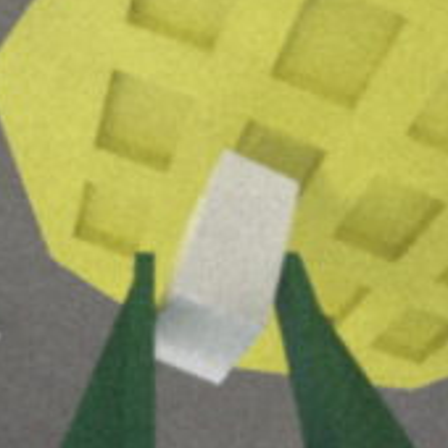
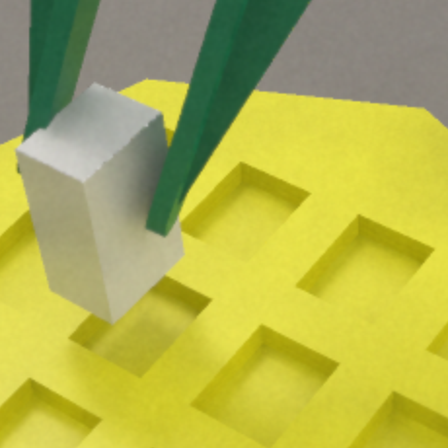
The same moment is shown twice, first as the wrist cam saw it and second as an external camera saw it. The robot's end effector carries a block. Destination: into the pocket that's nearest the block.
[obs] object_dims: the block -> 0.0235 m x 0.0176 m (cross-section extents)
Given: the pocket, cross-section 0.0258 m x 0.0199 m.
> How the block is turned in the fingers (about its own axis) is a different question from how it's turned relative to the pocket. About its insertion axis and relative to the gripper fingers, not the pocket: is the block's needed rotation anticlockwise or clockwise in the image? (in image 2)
anticlockwise
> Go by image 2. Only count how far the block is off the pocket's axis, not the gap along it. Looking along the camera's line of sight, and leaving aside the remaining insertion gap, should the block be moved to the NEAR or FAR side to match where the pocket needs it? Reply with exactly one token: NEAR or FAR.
NEAR
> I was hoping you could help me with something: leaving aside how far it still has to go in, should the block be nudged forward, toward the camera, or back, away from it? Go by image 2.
forward
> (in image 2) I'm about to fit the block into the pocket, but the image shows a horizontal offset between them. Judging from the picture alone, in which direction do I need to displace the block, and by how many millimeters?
Right, 3.3 mm.
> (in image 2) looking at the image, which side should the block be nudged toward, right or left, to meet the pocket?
right
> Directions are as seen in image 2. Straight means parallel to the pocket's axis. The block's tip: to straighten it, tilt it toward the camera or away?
Away, by 2.1°.
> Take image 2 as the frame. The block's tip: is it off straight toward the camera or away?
Toward, by 2.1°.
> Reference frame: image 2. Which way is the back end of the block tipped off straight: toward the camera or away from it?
The back end is tipped away from the camera.
